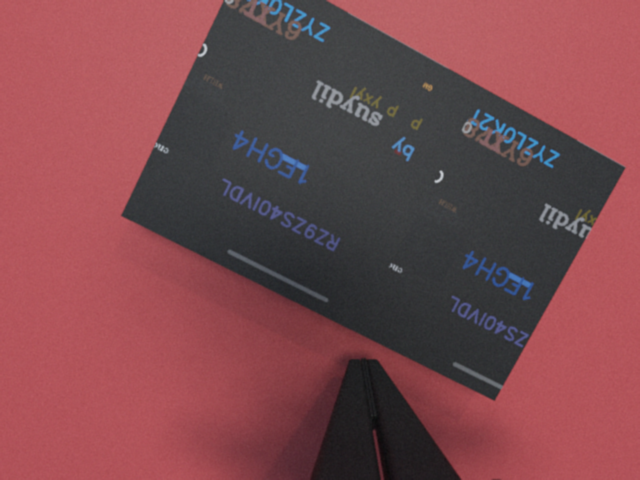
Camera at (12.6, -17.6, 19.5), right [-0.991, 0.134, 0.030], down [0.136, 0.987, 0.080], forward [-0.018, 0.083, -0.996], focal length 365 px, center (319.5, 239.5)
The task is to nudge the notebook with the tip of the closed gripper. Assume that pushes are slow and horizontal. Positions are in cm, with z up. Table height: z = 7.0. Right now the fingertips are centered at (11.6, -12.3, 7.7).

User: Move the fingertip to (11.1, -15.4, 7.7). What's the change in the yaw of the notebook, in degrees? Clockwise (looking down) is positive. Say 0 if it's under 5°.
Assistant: 0

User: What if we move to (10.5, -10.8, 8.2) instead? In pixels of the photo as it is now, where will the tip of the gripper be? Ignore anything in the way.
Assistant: (402, 411)

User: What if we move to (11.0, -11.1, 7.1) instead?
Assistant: (379, 386)

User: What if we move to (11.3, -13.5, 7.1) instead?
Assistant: (361, 321)
